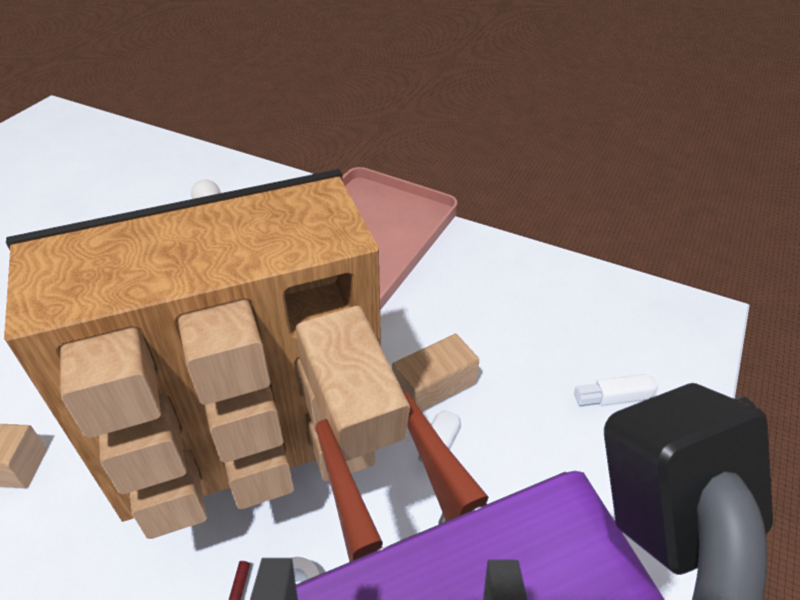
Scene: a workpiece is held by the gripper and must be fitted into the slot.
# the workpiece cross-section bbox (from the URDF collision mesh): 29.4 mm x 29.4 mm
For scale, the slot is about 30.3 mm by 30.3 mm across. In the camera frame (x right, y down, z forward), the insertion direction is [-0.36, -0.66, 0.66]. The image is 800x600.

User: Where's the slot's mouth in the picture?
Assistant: [321, 306]

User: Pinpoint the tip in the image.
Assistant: [329, 333]

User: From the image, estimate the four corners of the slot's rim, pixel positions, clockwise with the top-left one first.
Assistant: [283, 290], [352, 272], [355, 321], [292, 338]

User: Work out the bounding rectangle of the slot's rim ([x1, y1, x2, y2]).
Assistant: [283, 272, 355, 338]

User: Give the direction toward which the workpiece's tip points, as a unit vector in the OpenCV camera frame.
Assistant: [-0.40, -0.72, 0.56]

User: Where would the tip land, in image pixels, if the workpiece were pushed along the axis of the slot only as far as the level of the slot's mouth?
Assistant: [322, 317]

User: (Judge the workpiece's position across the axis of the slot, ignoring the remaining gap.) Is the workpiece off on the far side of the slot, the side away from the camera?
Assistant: Yes

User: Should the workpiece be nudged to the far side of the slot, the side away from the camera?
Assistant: No

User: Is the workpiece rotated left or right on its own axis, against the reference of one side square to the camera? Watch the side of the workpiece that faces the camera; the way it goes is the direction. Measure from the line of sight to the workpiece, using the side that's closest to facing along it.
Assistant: right

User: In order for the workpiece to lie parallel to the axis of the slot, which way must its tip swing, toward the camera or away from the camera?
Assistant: away

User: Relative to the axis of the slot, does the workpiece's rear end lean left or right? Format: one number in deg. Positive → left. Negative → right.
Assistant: -1
